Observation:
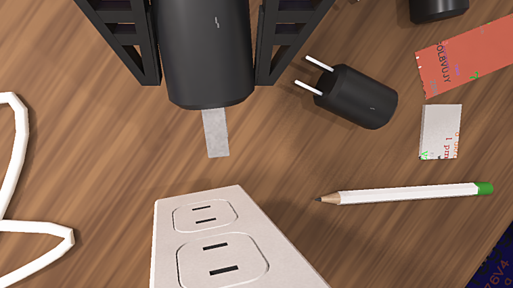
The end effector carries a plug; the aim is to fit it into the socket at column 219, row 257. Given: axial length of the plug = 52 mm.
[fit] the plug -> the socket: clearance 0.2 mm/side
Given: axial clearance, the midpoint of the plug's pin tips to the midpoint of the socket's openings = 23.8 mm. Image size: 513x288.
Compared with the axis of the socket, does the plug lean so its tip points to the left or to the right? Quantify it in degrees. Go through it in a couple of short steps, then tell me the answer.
Tip at (219, 146)
30 mm back along its center line: (206, 50)
If it were straight, that would be at (205, 49)
The difference has a component of 0.6 px to the right
At about 3.47 px/mm, that's 0.6 / 3.47 = 0.2 mm
Its back end leans asin(0.2 / 30) = 0° that way
Answer: 0 deg
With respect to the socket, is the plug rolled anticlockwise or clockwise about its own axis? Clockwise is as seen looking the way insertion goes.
Clockwise
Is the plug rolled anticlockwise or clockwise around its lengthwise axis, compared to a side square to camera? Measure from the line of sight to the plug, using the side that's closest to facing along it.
Clockwise
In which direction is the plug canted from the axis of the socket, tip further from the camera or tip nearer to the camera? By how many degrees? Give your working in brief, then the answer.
If it were straight, the plug would be seen about 80° from end-on
It's seen about 63° from end-on
Its back end leans 80 - 63 = 17° nearer to the camera, so its tip points further from the camera
Answer: Further, 17 deg
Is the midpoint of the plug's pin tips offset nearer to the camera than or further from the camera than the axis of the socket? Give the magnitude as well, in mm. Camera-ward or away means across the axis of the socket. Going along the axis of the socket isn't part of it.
Further, 25.1 mm
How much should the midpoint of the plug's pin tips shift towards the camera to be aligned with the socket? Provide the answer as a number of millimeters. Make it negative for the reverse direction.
25.1
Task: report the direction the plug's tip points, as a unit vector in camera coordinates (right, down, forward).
[0.11, 0.89, 0.45]
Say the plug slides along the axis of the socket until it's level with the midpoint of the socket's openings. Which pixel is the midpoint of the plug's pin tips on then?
(229, 217)
